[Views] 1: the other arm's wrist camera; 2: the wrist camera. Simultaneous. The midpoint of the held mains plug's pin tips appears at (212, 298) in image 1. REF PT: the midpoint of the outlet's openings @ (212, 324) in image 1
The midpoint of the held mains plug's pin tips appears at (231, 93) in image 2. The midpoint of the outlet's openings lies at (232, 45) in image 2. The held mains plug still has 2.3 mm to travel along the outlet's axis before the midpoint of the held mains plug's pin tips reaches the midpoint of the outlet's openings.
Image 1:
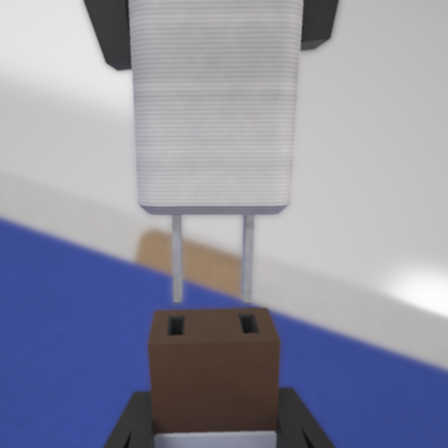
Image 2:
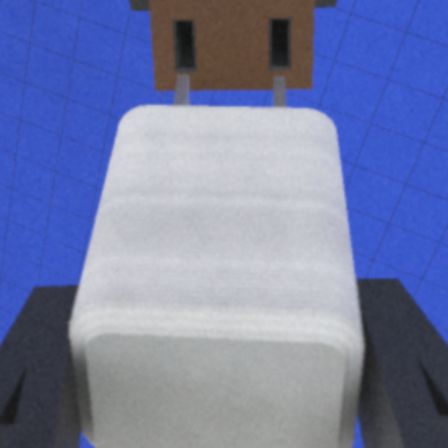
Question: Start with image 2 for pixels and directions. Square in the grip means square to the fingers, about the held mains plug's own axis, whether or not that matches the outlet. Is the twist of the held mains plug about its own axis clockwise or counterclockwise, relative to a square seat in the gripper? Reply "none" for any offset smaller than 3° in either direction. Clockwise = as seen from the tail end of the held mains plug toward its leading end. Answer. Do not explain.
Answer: none
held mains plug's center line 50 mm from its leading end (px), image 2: (214, 394)
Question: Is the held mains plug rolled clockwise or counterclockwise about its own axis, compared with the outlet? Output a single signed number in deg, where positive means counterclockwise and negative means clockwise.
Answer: -1
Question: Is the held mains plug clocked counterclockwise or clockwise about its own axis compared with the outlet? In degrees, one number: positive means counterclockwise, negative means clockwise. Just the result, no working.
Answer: -1
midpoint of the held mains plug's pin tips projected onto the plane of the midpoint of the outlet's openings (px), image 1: (212, 309)
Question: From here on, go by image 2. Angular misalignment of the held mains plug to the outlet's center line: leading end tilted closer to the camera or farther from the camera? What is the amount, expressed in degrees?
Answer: closer, 3°
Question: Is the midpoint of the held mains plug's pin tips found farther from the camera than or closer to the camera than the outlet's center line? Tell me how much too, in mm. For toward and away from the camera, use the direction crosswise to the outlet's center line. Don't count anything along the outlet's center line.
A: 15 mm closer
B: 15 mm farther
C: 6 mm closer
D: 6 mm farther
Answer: D
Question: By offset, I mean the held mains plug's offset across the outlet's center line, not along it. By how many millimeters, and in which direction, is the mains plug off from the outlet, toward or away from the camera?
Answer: 6 mm away from the camera
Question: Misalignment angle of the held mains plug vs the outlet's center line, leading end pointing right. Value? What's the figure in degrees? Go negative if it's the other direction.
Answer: 1
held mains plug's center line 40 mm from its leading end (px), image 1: (214, 63)
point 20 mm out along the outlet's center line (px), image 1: (210, 211)
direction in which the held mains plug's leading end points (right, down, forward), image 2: [0.09, -0.50, 0.86]
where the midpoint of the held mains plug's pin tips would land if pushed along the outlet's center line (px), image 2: (231, 86)
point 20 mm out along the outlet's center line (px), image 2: (231, 119)
